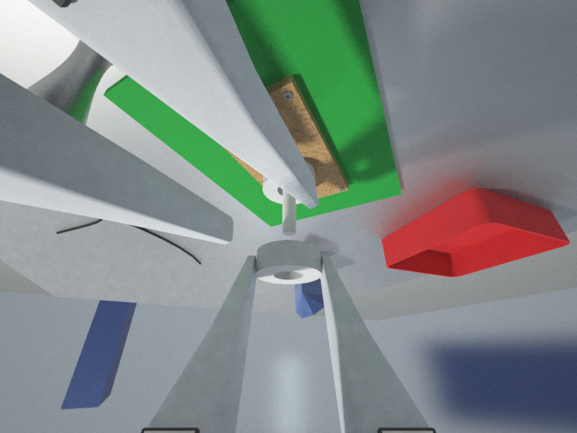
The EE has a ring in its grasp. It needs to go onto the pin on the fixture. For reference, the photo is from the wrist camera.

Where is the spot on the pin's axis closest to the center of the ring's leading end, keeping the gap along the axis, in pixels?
(289, 254)

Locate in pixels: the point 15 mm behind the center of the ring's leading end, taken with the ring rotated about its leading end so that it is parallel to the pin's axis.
(288, 274)

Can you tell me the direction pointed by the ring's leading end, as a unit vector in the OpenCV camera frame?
[0.00, -0.87, 0.49]

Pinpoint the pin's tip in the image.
(289, 232)

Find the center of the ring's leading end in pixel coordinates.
(288, 252)

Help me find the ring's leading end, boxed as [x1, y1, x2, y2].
[257, 239, 320, 262]

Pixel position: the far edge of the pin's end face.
(289, 235)

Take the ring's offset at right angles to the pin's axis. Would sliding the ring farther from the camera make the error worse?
No

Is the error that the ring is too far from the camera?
No

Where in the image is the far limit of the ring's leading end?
(288, 262)

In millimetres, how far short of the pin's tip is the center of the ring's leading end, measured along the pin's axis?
17 mm
